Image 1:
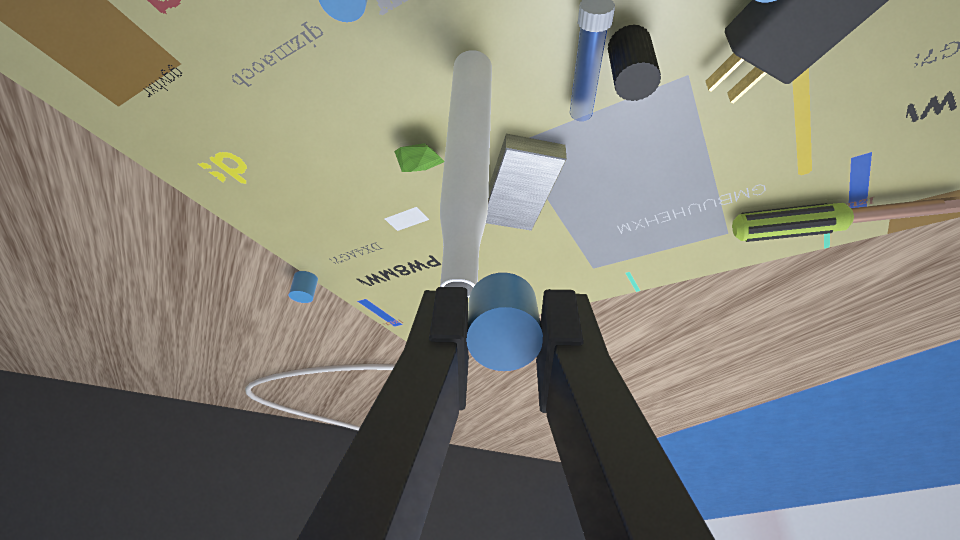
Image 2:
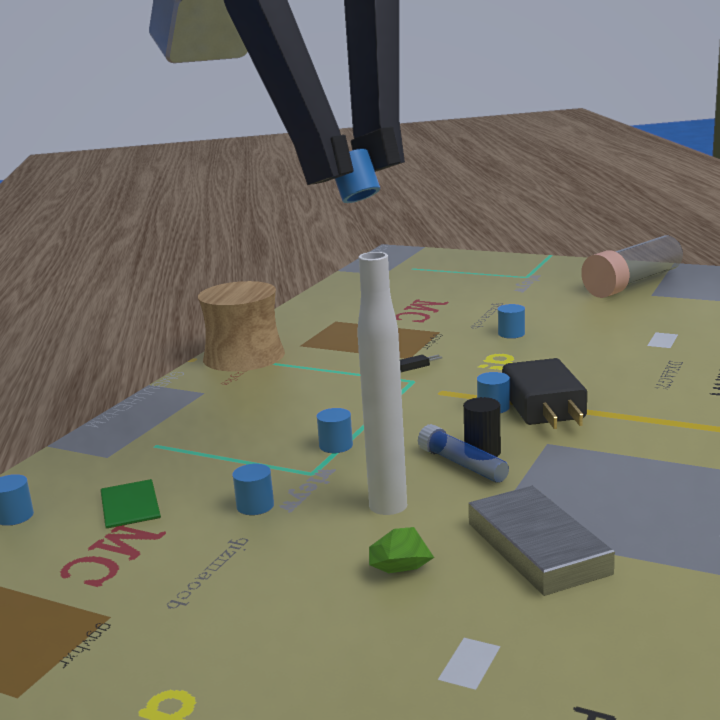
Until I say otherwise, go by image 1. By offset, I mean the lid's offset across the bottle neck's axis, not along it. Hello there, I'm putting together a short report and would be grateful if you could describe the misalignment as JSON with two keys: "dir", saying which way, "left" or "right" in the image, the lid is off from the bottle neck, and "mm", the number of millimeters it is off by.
{"dir": "right", "mm": 12.1}

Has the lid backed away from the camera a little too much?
No

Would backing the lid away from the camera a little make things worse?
No

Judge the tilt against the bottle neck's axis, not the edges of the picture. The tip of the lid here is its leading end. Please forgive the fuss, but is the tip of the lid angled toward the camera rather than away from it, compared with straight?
No
